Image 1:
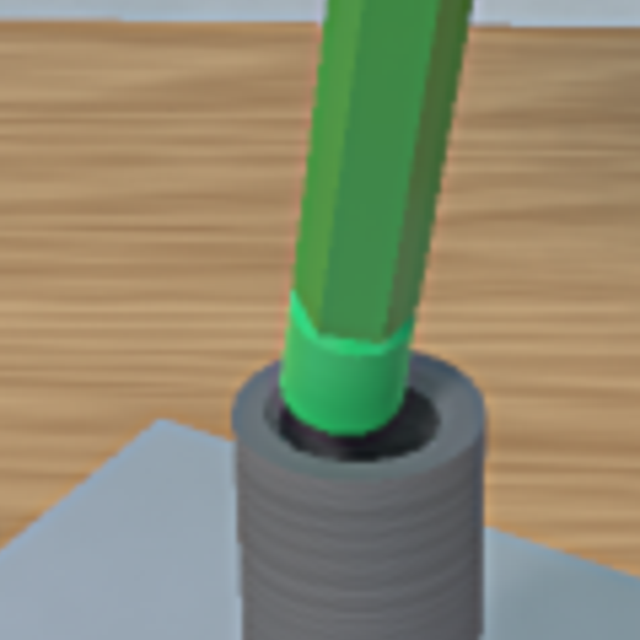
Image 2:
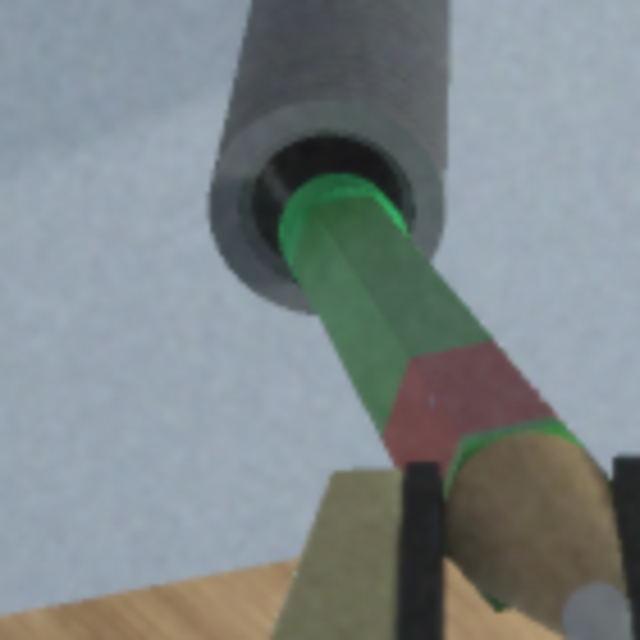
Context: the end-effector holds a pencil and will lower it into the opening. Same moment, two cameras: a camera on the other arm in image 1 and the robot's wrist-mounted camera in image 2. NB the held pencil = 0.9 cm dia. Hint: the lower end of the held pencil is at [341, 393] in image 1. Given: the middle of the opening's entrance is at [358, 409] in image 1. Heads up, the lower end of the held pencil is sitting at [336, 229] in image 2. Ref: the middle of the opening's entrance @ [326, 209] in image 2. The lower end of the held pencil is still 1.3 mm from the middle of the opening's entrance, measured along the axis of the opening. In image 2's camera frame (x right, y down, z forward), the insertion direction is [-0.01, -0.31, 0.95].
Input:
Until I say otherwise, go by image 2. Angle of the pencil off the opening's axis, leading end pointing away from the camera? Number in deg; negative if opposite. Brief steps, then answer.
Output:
Leading end at [336, 229]
50 mm back along its center line: [421, 356]
If it were straight, that would be at [293, 607]
The difference has a component of 235.9 px closer to the camera
At about 14.83 px/mm, that's 235.9 / 14.83 = 15.9 mm
Its tail end leans asin(15.9 / 50) = 19° that way, so its leading end points farther from the camera
So: 19
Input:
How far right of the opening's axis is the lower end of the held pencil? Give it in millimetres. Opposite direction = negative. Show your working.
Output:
Leading end at [336, 229], opening at [326, 209]
Gap along the axis ≈ 1.3 mm
Pushed straight in, it lands at [337, 221]
Its miss has a component of 11.5 px right
Scale that way ≈ 12.86 px/mm
Offset = 11.5 / 12.86 = 0.9 mm
So: 0.9
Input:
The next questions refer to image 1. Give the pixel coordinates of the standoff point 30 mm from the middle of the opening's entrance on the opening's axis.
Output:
[352, 28]
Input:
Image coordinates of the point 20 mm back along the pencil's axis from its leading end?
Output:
[369, 206]
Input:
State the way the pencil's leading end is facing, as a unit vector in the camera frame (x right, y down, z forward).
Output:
[-0.15, 0.54, 0.83]
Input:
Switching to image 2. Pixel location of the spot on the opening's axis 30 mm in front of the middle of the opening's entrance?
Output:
[302, 407]
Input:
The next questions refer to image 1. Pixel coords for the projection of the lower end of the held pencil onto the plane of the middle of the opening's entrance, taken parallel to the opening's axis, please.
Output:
[341, 408]
